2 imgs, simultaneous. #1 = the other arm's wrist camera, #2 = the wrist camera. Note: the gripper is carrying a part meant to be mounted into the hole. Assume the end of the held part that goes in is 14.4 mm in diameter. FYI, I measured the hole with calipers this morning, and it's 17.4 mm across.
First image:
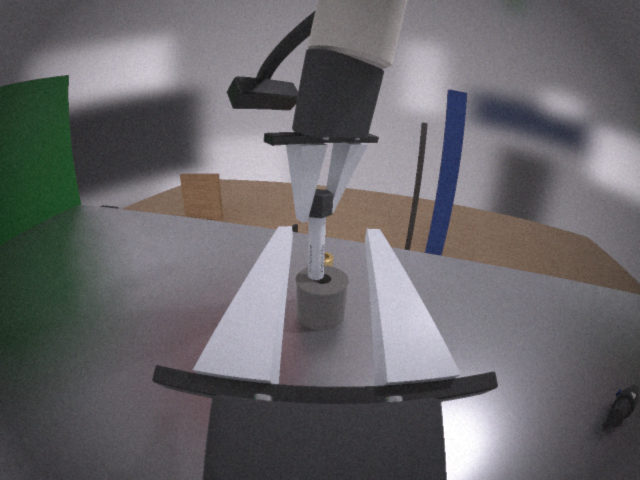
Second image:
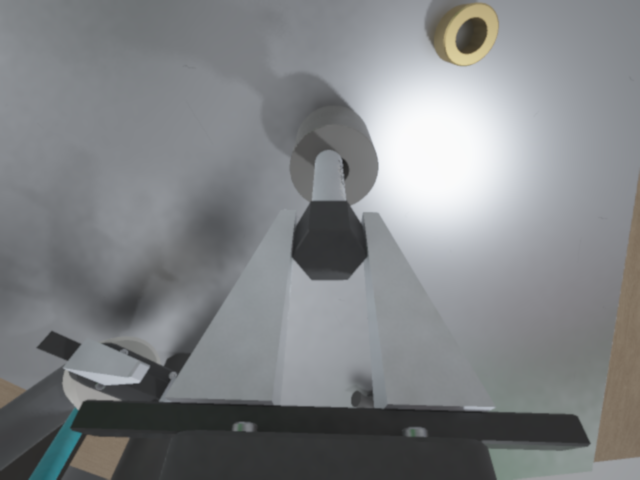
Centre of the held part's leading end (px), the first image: (315, 275)
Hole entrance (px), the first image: (322, 278)
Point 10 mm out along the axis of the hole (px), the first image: (322, 269)
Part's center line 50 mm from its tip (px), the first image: (317, 224)
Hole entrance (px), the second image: (333, 170)
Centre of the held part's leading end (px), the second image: (328, 163)
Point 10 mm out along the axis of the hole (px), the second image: (333, 178)
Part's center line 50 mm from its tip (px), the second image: (329, 211)
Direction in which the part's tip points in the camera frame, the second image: [0.02, -0.60, 0.80]
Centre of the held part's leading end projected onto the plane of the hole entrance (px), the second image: (328, 161)
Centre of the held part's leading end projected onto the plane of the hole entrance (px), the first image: (315, 277)

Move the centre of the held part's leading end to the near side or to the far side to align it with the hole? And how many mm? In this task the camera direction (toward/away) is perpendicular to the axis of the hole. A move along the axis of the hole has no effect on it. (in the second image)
Far side, 5.4 mm

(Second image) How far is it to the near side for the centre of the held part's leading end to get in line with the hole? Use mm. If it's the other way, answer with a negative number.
-5.4

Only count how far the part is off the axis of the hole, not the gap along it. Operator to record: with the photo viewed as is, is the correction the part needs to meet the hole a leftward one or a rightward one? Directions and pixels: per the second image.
Rightward

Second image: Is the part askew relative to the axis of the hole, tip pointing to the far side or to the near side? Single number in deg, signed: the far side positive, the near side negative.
0

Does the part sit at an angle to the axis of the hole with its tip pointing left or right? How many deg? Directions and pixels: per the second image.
0 deg

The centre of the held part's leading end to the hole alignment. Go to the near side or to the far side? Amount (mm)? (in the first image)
Near side, 1.5 mm

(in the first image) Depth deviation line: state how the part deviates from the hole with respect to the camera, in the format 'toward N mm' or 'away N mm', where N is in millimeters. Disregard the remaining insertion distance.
away 1.5 mm
